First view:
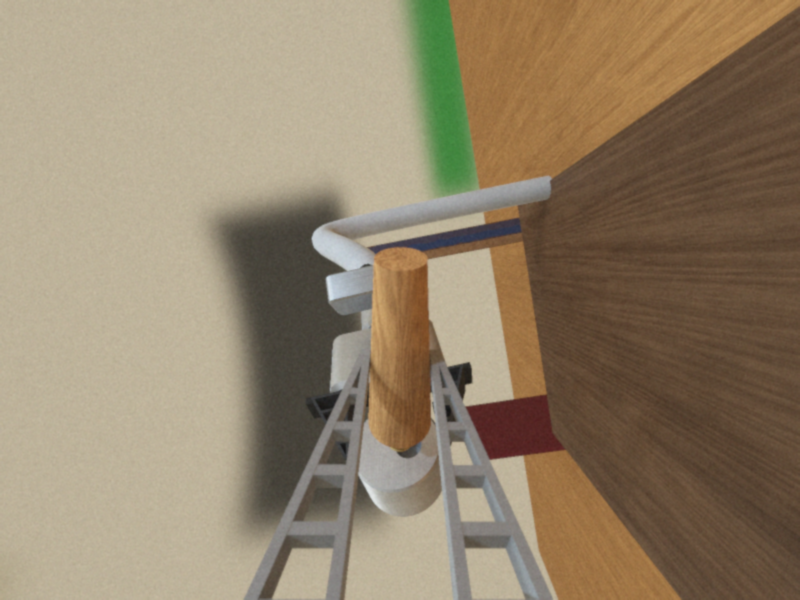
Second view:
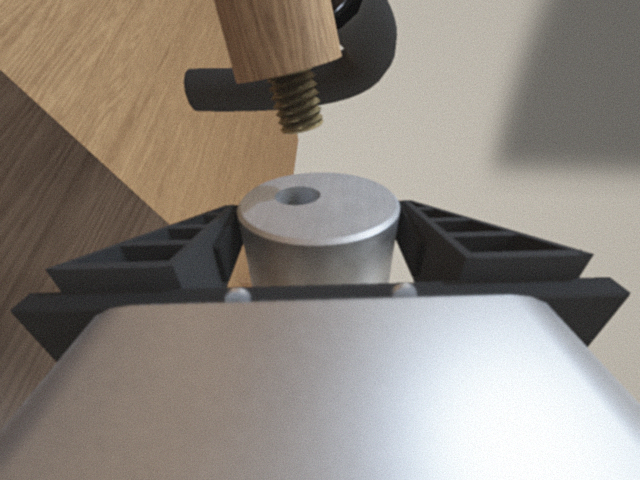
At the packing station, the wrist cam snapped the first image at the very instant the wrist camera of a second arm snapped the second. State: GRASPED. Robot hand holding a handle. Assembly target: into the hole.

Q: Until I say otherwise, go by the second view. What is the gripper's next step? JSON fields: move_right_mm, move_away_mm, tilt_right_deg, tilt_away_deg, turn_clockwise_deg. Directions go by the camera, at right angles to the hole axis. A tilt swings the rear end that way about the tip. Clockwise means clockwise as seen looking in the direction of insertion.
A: {"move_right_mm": -3.1, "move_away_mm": -8.1, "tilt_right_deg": 11, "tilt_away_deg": 2, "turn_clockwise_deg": 0}
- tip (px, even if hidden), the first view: (399, 439)
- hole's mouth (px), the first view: (408, 444)
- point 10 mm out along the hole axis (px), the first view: (405, 436)
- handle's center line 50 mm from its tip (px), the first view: (400, 377)
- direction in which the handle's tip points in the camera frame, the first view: [-0.01, 0.84, 0.53]
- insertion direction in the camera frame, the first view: [0.17, 0.79, 0.59]
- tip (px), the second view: (302, 127)
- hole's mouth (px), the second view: (297, 195)
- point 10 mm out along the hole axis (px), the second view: (295, 168)
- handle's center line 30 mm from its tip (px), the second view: (277, 21)
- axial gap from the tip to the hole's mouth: 22 mm
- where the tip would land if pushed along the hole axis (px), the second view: (305, 186)
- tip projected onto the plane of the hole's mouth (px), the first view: (406, 458)
